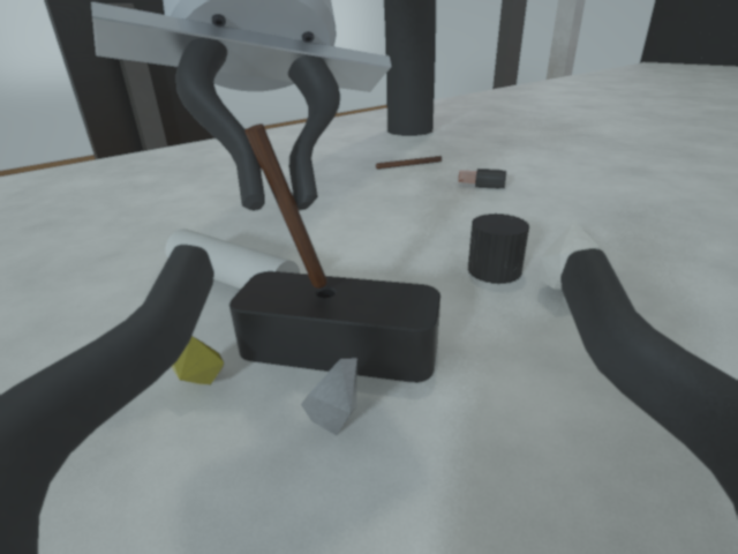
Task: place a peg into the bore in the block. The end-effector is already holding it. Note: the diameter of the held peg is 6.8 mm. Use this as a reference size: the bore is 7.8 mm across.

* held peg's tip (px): (321, 286)
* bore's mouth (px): (325, 292)
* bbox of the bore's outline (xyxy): [317, 287, 334, 297]
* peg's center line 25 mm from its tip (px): (301, 239)
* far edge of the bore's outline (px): (325, 287)
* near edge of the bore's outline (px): (326, 297)
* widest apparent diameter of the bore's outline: 18 px
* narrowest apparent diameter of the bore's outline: 9 px
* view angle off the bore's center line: 59°
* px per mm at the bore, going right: 2.3
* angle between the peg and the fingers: 45°
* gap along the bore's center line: 3.2 mm
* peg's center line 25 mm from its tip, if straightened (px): (317, 234)
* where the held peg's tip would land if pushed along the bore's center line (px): (322, 292)

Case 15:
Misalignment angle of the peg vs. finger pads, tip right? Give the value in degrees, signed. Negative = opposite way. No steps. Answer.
27

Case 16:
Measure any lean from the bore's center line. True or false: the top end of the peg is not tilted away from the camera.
True

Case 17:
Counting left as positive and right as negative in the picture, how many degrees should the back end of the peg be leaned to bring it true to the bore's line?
-15°

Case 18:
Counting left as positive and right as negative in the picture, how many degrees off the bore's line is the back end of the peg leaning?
15°
